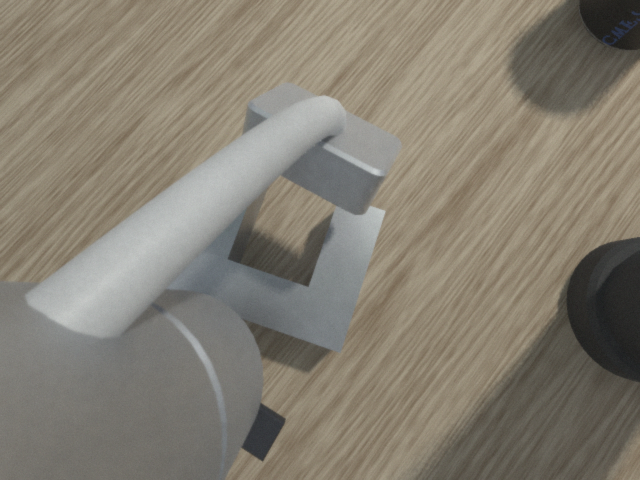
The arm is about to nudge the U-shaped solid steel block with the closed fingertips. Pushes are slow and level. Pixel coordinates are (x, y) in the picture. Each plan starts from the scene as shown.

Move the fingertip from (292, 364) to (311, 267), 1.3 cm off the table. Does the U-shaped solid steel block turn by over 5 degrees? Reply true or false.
true

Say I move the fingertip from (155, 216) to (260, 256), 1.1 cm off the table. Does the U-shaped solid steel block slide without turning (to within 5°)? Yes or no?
Yes

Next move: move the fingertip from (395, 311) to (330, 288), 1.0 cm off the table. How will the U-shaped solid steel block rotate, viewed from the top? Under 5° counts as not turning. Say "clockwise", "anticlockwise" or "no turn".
no turn
